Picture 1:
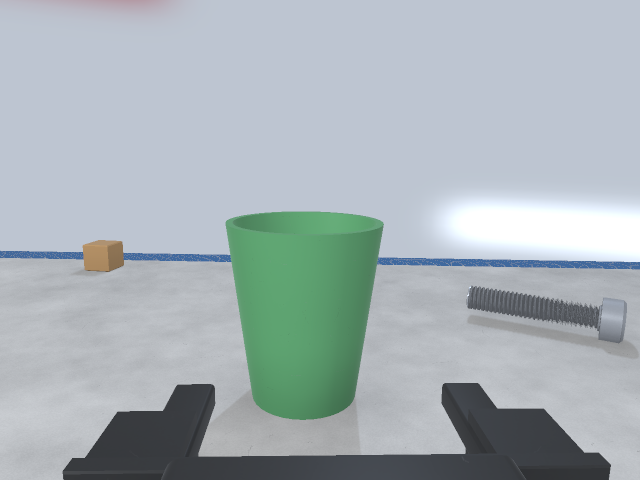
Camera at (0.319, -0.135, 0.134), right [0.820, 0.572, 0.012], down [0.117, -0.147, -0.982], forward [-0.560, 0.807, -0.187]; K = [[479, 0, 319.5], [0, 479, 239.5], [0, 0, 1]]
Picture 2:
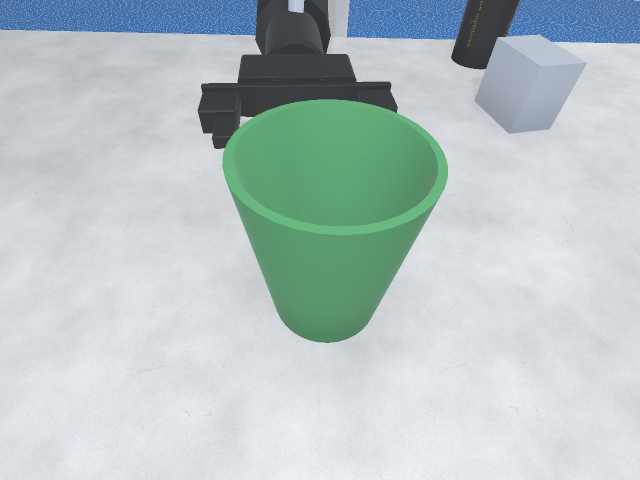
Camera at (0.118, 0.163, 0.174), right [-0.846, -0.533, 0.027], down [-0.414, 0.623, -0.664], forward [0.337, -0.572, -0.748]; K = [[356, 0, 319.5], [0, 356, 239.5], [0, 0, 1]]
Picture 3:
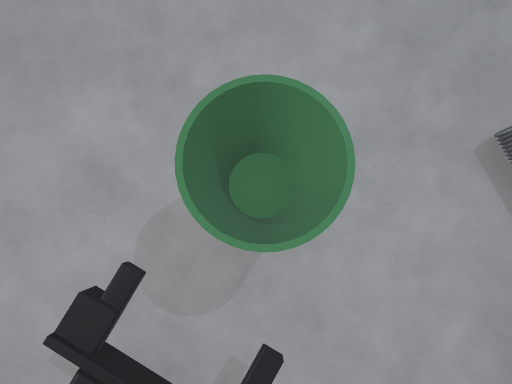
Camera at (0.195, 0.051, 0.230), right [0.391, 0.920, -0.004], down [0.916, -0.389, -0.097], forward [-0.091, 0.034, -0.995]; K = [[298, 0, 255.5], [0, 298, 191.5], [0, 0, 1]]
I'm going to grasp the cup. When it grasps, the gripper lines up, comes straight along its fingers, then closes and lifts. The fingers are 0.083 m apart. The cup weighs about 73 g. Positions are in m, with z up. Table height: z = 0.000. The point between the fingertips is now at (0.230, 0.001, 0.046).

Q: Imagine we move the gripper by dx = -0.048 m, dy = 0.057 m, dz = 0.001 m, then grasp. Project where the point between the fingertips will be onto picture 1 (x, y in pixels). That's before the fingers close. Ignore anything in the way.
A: (313, 319)

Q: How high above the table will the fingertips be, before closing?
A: 0.047 m

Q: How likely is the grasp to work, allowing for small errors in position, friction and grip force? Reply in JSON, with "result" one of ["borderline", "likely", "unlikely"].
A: {"result": "borderline"}

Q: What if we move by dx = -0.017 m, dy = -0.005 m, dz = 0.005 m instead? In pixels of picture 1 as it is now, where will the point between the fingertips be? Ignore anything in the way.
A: (285, 375)

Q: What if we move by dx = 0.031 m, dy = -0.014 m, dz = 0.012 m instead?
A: (388, 407)

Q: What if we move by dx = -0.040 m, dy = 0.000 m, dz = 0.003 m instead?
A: (249, 359)
